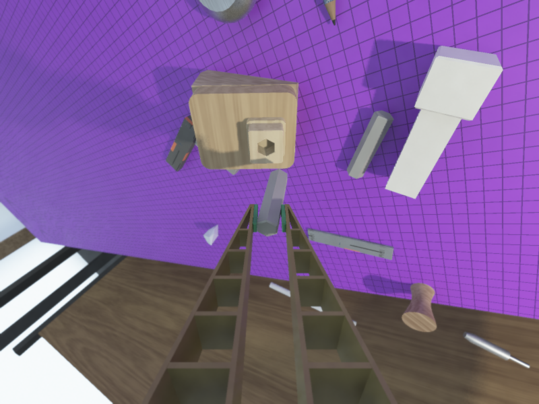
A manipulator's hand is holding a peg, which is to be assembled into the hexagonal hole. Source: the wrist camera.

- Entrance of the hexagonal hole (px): (266, 147)
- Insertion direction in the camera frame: [0.00, -0.65, 0.76]
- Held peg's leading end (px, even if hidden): (279, 176)
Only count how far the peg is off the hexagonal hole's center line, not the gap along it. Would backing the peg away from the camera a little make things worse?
Yes
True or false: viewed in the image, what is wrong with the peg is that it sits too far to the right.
True
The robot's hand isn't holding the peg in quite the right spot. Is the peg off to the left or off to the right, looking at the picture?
It's off to the right.
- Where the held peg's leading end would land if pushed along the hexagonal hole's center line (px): (278, 163)
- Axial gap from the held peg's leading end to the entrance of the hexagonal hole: 16.6 mm
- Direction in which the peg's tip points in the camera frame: [0.16, -0.64, 0.75]
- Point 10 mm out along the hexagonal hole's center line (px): (266, 155)
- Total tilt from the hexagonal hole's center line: 9°
